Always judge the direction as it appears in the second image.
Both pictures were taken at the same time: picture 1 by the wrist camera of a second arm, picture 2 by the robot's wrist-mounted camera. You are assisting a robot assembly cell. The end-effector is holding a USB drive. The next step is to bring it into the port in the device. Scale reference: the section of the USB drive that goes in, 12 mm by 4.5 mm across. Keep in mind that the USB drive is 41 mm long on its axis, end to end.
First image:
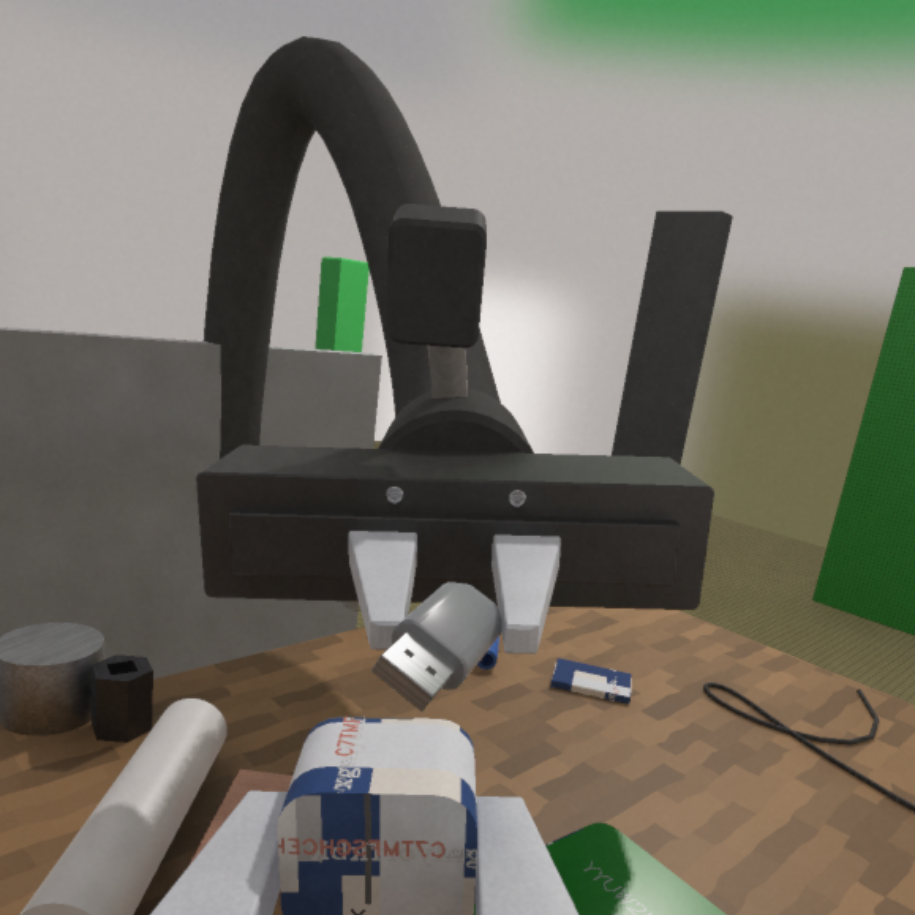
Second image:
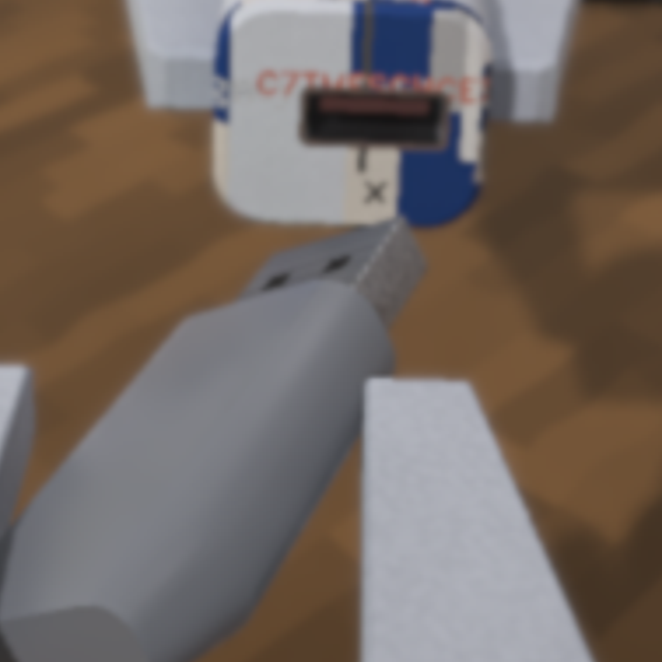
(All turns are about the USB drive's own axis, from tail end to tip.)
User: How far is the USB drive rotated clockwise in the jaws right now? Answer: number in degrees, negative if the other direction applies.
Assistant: -30
